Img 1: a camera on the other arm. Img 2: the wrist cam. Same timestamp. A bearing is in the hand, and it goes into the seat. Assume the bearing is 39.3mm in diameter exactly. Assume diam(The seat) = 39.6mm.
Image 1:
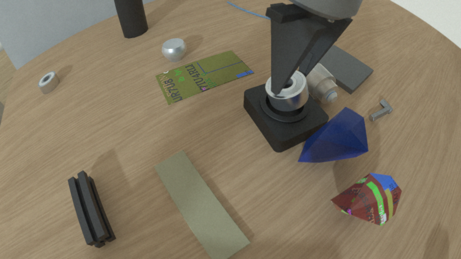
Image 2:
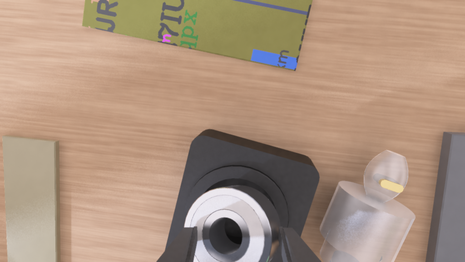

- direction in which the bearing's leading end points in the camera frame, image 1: [0.37, 0.57, 0.73]
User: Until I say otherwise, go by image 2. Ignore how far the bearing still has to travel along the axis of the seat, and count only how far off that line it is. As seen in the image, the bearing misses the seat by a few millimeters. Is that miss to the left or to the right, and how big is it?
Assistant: To the right, 2.4 mm
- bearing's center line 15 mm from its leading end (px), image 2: [227, 234]
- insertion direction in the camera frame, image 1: [0.01, 0.59, 0.81]
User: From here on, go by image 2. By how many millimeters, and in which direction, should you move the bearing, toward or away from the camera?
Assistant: 1.1 mm toward the camera
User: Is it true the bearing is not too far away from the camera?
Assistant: No
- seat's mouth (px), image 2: [236, 217]
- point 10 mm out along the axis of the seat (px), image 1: [286, 94]
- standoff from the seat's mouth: 8.1 mm
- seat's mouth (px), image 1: [285, 101]
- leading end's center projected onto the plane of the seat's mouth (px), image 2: [240, 220]
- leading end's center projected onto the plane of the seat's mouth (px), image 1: [287, 101]
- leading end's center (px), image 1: [289, 95]
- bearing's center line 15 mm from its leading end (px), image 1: [286, 84]
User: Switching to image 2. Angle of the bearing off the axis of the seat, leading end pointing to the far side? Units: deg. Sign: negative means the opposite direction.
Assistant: 13
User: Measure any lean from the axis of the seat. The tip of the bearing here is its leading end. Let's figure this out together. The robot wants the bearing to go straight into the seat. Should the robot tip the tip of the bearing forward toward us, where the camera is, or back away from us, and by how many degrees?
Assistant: Forward toward us, 13 degrees.
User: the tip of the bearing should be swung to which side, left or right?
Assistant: left
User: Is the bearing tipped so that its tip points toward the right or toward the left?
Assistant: Its tip points toward the right.
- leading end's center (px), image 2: [239, 227]
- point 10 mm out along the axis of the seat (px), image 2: [234, 226]
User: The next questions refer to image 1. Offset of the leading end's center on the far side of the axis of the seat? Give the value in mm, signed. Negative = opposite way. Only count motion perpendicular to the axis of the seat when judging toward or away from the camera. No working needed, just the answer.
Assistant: 1.2
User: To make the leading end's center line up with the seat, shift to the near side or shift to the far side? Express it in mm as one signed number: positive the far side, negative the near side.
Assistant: -1.2
